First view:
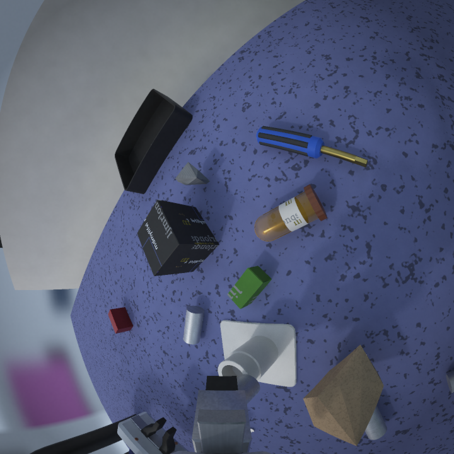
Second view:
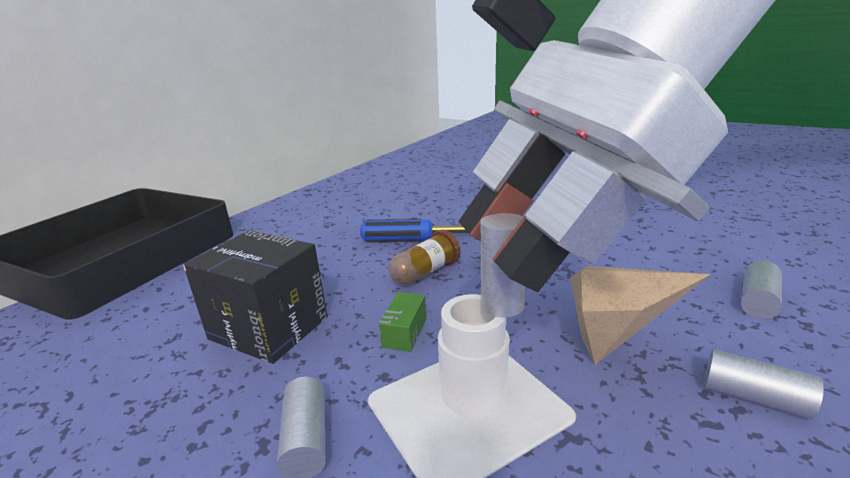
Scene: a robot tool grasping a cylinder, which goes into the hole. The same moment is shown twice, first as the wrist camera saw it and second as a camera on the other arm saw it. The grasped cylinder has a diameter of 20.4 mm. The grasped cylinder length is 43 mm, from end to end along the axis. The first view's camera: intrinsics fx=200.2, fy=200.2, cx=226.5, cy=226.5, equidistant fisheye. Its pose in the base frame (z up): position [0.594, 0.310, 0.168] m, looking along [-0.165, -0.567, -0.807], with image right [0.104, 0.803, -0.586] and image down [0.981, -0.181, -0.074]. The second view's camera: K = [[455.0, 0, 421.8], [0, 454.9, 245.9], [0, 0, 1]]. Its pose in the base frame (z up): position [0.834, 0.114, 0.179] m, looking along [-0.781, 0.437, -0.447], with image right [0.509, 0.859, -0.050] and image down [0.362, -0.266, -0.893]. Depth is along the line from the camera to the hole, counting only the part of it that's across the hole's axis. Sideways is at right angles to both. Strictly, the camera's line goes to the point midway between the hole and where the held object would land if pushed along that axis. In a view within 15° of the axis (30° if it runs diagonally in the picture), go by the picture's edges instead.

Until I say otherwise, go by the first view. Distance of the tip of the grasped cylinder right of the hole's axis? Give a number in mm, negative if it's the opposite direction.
13.5
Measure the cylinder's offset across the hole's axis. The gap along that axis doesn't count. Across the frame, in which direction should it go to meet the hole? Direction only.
left
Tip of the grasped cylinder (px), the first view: (248, 384)
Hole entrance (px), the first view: (232, 376)
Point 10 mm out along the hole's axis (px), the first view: (225, 382)
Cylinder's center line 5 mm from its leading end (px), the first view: (244, 387)
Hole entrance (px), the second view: (473, 311)
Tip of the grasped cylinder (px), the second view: (502, 305)
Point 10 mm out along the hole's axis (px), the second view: (473, 293)
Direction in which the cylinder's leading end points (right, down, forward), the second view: [0.06, 0.91, 0.42]
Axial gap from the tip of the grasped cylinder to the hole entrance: 0.5 mm
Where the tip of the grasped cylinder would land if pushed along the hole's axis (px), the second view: (502, 306)
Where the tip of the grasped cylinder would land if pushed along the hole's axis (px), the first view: (248, 384)
